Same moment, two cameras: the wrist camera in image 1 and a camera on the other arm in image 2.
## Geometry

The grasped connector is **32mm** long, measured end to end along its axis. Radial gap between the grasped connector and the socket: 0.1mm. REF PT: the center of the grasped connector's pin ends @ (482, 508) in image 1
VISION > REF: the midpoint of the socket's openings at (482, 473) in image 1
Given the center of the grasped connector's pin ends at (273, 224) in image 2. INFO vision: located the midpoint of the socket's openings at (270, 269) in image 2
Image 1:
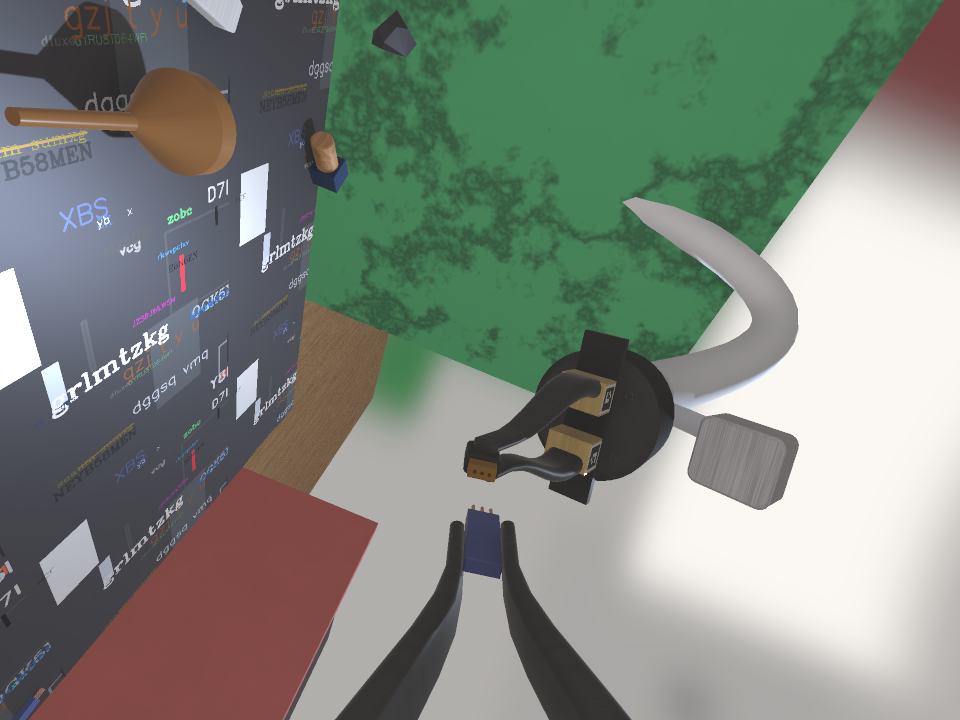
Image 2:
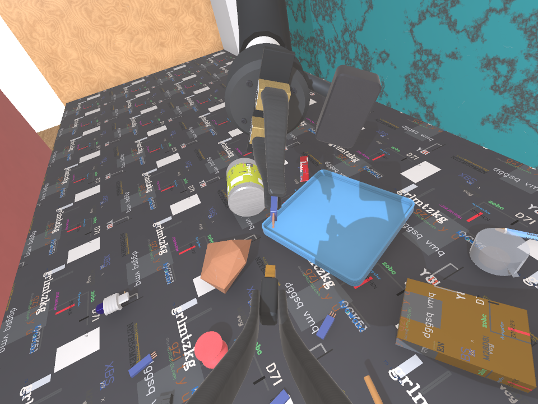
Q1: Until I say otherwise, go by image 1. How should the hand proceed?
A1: It's lined up and straight, so slide it straight in.
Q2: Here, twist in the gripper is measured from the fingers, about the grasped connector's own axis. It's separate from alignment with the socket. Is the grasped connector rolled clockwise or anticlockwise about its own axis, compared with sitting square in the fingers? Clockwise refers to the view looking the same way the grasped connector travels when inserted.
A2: Clockwise
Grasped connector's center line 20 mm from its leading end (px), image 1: (482, 542)
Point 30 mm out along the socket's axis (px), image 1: (482, 511)
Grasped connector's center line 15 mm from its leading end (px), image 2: (274, 204)
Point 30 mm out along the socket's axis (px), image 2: (273, 221)
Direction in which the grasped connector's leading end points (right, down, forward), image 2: [-0.05, 0.73, -0.69]
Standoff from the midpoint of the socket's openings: 27.6 mm
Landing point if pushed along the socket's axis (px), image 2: (270, 269)
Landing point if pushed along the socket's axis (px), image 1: (482, 473)
